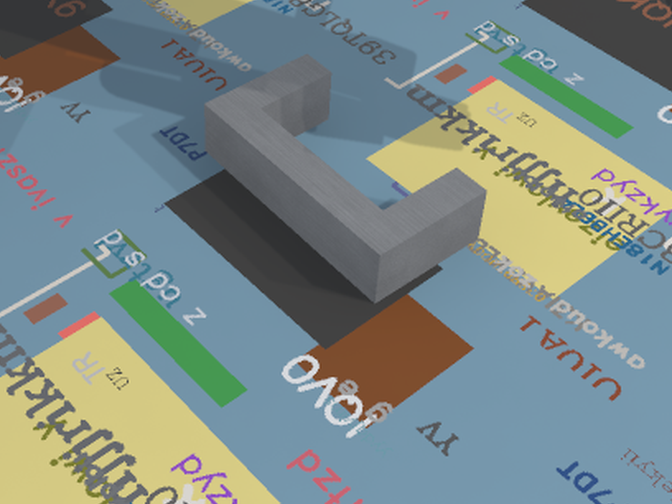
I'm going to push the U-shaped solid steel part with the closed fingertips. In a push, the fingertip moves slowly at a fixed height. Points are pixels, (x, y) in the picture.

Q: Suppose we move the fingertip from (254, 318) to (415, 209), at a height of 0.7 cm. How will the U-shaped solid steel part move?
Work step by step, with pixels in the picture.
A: In the picture, it goes mostly right.
The center of mass is at (323, 177). Projected to the push's height, it's at (323, 189).
The push's line passes below the center of mass.
Pushing right, below the center of mass, turns it counterclockwise.
Answer: It slides, and turns counterclockwise by about 40° (seen from above).
